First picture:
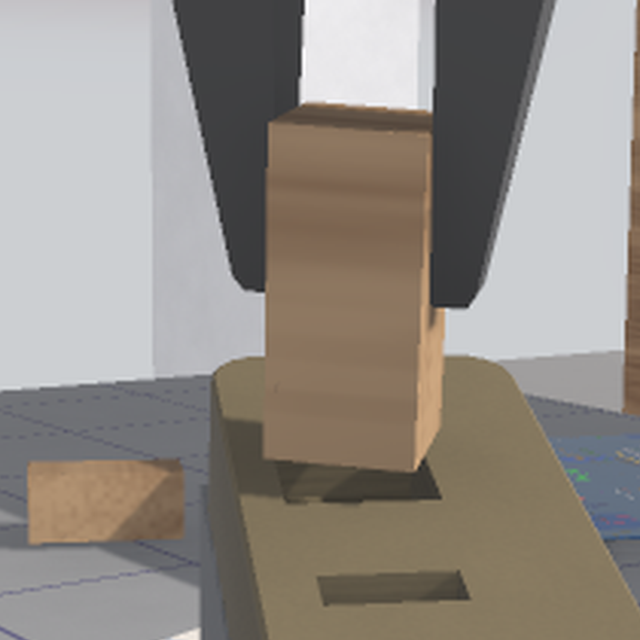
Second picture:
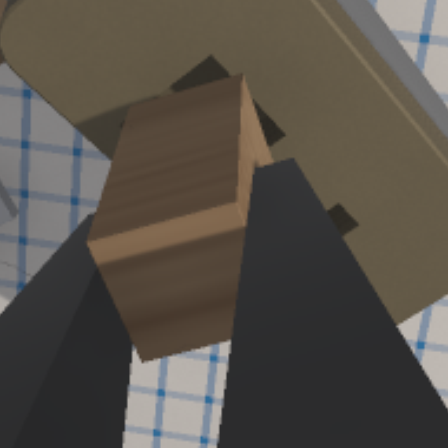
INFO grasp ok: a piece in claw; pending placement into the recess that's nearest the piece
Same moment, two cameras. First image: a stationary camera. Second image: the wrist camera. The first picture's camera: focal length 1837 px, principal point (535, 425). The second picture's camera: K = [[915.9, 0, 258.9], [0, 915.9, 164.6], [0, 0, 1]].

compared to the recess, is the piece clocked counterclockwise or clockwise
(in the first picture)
clockwise

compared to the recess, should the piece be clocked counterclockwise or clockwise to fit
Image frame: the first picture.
counterclockwise

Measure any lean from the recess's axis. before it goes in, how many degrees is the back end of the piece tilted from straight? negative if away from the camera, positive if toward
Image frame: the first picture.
-7.8°

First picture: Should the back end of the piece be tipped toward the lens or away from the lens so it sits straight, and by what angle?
Toward the lens, 7.8°

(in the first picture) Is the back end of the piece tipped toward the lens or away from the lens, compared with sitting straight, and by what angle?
Away from the lens, 7.8°

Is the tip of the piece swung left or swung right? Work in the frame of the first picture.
It's swung right.

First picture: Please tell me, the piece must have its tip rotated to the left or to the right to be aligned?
To the left.

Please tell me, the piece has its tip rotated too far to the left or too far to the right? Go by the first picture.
Too far to the right.
